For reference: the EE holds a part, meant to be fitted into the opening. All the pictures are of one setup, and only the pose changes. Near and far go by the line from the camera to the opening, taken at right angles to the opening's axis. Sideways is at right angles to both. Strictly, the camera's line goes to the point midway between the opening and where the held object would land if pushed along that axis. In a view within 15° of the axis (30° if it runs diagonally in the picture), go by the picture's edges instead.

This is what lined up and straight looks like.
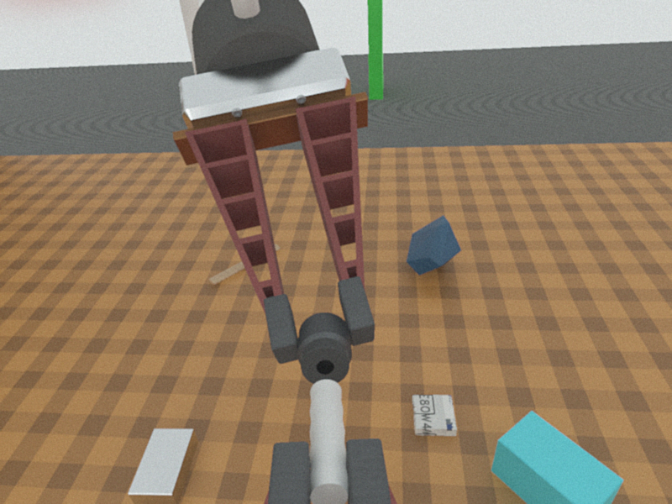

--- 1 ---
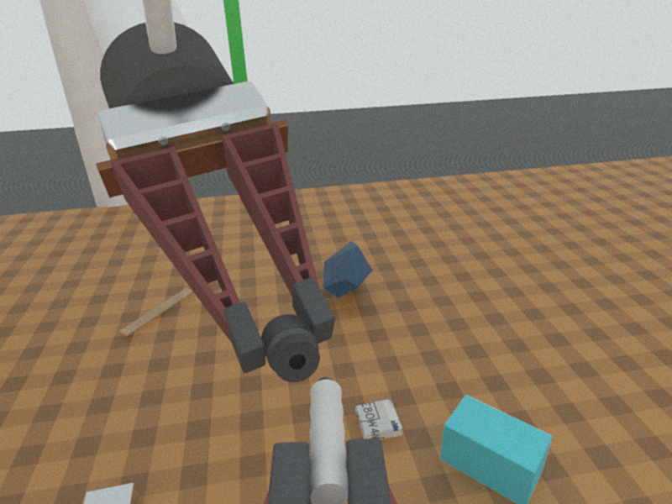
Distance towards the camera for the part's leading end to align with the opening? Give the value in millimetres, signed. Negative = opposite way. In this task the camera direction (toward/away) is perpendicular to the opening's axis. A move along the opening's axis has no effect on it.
2.5
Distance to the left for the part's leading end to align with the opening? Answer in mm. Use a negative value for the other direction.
5.7
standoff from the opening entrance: 17.7 mm

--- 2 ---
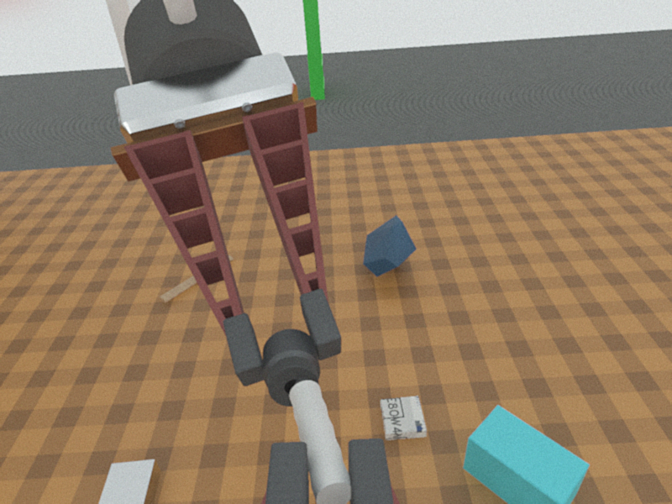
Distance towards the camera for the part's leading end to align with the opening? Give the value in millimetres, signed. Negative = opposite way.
-2.2
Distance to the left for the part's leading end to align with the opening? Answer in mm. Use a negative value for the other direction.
3.3
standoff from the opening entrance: 1.9 mm
